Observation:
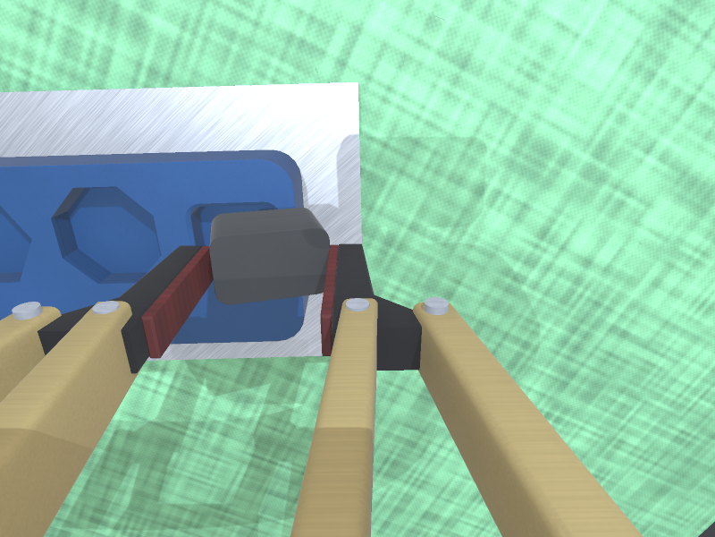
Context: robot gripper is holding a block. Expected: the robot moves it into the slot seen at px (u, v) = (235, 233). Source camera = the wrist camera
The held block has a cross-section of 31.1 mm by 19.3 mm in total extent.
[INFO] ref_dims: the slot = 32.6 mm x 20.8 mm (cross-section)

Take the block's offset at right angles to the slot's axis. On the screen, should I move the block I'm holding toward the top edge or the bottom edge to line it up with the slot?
bottom
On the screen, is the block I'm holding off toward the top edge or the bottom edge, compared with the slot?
top
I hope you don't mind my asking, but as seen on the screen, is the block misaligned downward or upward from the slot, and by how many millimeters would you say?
Upward, 7 mm
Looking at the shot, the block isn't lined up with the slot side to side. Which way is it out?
Right
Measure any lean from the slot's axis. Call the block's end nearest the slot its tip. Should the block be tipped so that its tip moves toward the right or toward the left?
Its tip should move toward the right.
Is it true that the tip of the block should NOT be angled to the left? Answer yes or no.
yes
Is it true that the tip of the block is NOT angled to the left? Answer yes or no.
no
